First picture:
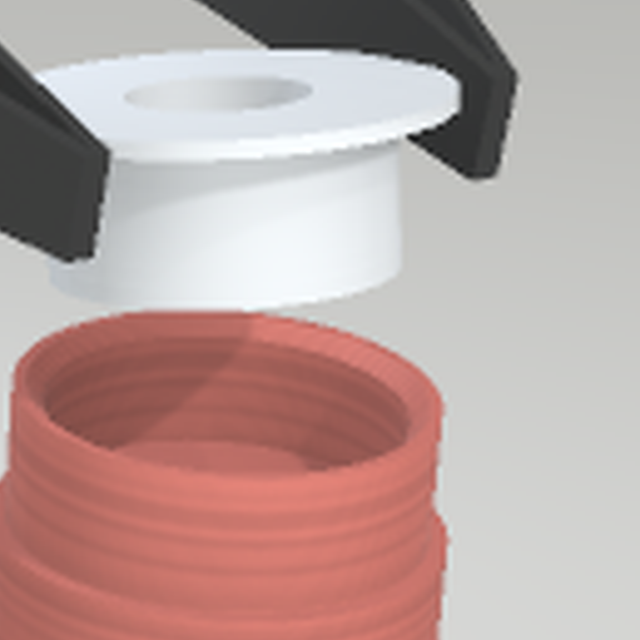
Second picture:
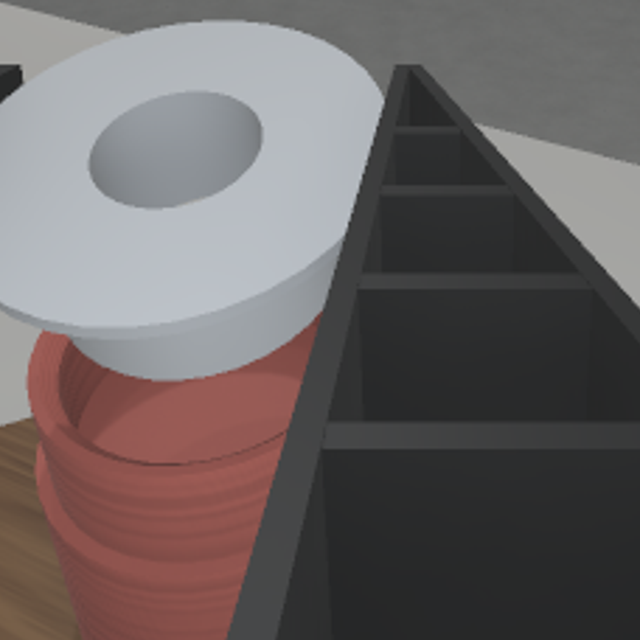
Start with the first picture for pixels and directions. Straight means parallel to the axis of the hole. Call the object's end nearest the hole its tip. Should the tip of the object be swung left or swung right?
It should be swung left.
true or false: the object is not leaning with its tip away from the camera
true
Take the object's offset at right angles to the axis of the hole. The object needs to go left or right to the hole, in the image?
Right
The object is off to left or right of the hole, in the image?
Left
